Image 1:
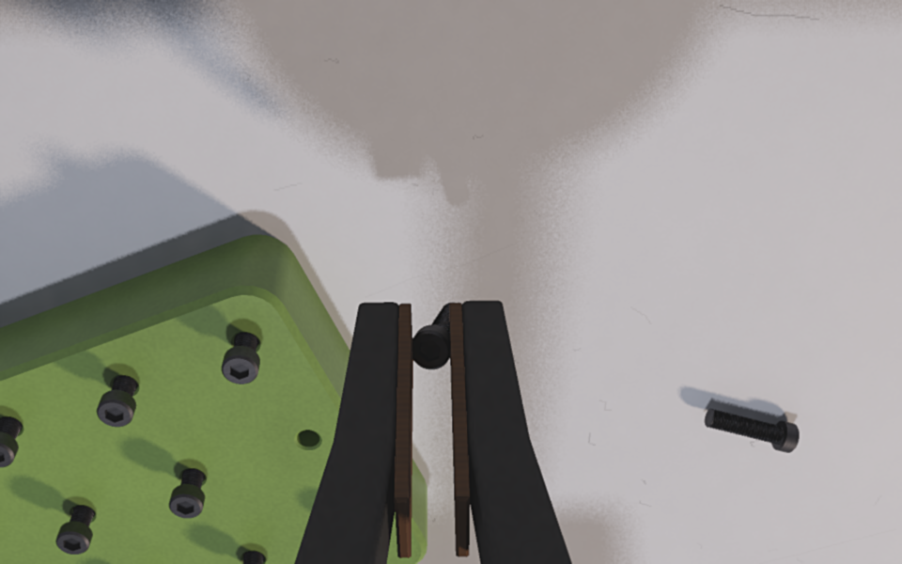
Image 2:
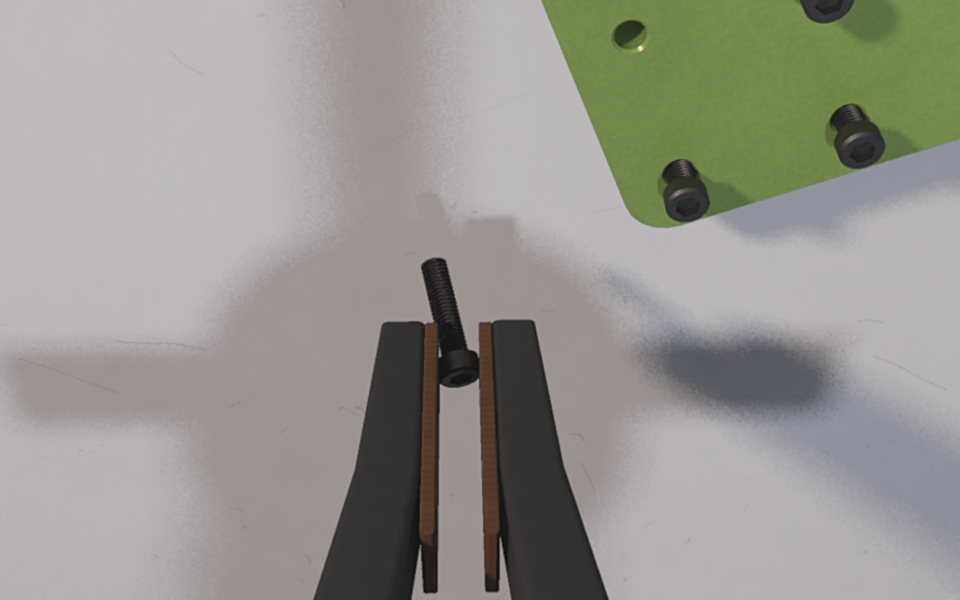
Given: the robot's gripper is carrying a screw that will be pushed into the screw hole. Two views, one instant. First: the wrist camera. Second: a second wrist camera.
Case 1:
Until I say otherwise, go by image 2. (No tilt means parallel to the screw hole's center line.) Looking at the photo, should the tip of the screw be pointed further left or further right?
It should be pointed further right.
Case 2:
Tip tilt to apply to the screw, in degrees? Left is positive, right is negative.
-10°
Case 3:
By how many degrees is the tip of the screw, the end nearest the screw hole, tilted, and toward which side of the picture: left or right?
10° to the left
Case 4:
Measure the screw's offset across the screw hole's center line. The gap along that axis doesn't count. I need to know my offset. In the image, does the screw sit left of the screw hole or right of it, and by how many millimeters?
Left of it, 29.6 mm
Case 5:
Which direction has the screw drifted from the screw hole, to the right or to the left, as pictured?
It has drifted to the left.
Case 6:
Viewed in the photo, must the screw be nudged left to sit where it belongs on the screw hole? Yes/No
No
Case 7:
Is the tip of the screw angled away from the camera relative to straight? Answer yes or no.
no
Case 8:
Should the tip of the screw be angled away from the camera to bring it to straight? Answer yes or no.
yes
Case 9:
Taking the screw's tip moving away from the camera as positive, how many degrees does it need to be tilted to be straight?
19°
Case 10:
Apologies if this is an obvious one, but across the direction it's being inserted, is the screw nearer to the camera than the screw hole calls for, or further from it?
further
